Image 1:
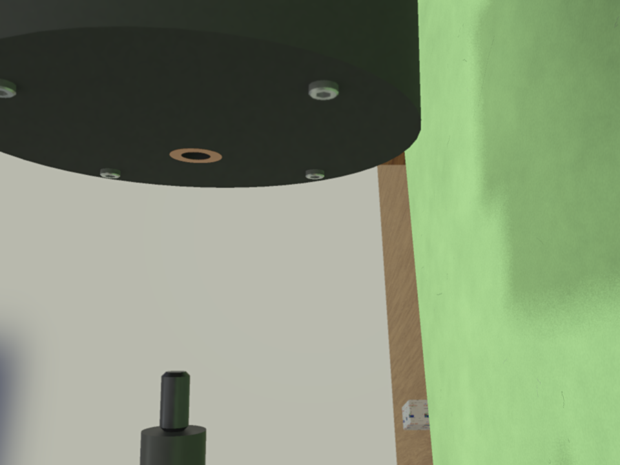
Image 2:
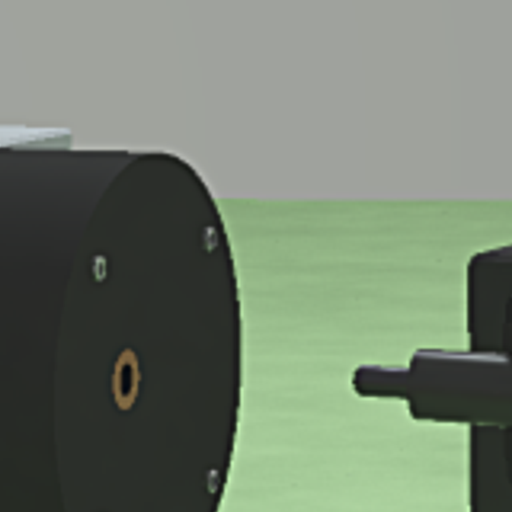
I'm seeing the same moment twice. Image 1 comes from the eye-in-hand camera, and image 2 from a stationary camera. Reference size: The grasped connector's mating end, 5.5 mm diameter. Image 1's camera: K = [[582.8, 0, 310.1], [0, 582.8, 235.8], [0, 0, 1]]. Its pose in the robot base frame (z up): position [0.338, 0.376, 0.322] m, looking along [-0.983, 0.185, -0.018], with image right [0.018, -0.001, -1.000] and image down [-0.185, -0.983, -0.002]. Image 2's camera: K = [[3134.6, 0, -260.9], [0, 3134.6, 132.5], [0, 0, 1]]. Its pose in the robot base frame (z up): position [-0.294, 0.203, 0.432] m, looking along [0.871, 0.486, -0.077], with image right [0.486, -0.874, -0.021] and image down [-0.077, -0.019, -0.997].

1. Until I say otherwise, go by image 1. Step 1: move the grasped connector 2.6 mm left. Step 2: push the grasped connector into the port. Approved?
No. That move goes the wrong way. Move the grasped connector 2.6 mm right. Then guide it straight in.
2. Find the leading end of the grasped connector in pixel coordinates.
(175, 371)
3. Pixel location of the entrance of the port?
(195, 155)
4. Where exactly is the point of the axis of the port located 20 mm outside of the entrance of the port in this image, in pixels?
(193, 252)
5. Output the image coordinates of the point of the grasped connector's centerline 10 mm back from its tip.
(174, 424)
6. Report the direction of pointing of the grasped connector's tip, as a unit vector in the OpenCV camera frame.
[0.00, -0.99, 0.14]
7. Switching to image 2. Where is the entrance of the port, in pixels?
(126, 379)
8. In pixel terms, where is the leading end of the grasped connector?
(356, 380)
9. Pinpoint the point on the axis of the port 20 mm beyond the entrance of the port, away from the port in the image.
(230, 386)
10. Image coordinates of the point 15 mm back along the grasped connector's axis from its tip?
(441, 385)
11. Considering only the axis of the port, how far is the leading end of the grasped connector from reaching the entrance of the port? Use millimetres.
43.1 mm
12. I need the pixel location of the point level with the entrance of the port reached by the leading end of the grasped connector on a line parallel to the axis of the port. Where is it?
(126, 364)
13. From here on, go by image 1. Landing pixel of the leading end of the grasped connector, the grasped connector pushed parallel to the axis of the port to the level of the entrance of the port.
(182, 155)
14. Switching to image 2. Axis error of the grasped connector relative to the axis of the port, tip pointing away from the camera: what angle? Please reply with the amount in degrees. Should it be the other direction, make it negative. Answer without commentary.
0
